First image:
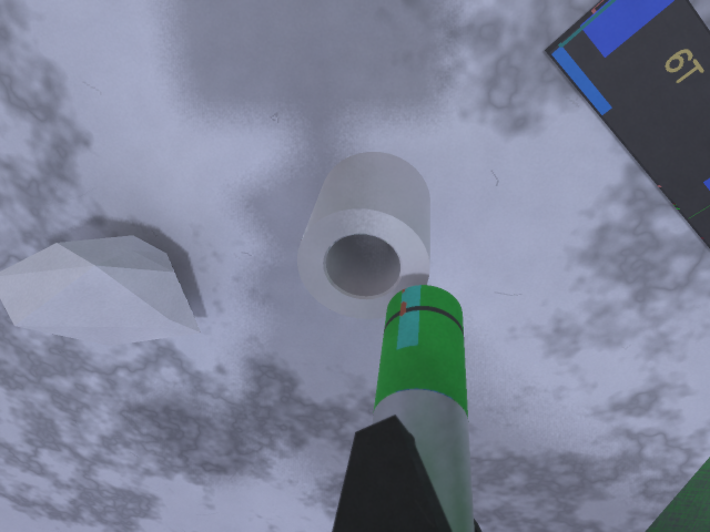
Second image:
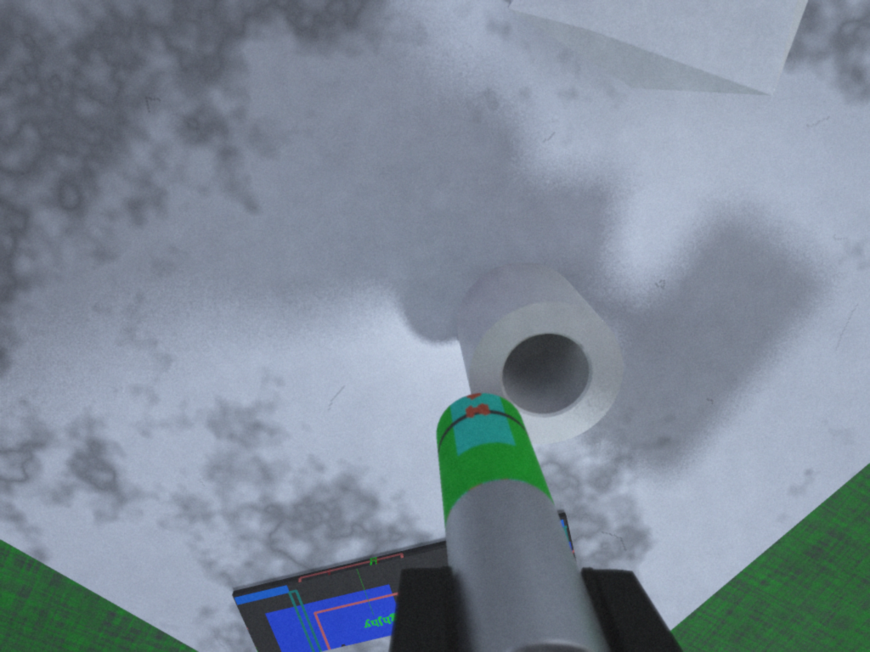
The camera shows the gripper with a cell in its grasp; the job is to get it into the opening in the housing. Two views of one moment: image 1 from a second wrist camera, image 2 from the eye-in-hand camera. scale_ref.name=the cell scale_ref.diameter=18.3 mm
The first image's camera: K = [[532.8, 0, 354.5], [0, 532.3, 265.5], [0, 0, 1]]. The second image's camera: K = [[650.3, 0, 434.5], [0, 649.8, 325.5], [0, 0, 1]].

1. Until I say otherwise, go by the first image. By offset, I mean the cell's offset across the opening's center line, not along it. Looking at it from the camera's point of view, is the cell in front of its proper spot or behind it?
behind

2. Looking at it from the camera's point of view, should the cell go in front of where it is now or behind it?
front

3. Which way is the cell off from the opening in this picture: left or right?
right
